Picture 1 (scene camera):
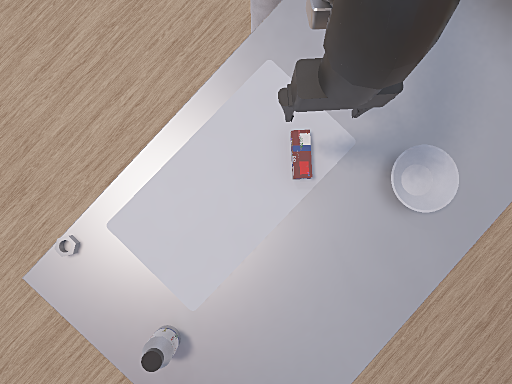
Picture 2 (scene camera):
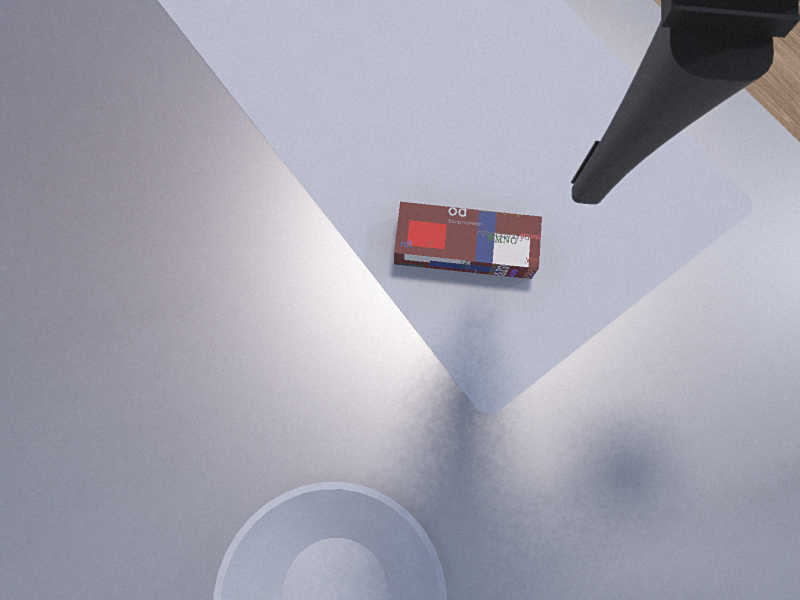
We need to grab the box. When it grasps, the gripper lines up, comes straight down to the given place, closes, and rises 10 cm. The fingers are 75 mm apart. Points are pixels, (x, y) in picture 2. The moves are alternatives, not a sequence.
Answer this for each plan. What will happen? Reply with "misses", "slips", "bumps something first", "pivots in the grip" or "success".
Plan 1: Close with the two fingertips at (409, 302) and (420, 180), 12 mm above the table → success
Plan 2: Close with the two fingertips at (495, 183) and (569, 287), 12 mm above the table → slips
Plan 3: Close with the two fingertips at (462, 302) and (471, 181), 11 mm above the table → success
